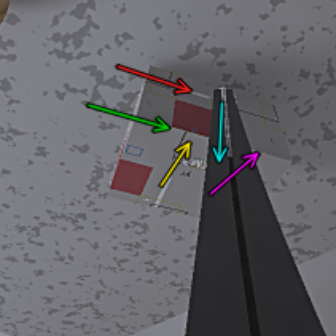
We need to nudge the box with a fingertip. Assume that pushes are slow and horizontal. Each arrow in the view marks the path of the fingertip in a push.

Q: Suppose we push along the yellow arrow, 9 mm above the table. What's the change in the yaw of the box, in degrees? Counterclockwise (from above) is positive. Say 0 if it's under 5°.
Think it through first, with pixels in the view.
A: The push goes from (161, 185) to (188, 143).
In the view, it goes mostly up.
The center of mass is at (196, 147). Projected to the push's height, it's at (196, 131).
The push's line passes through the center of mass.
Pushing up, through the center of mass, slides it with almost no turn.
Answer: 0
